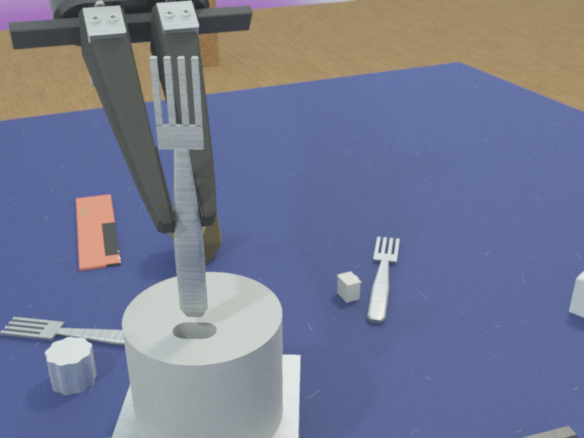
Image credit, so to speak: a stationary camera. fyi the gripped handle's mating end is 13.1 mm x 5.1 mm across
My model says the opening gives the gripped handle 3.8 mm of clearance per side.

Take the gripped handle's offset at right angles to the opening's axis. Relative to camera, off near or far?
Far
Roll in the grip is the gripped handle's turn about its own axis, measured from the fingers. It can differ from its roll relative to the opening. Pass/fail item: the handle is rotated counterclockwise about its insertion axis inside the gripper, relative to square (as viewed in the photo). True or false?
False
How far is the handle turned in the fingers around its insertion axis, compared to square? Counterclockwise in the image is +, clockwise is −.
-22°
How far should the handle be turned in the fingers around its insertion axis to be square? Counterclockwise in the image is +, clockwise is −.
22°
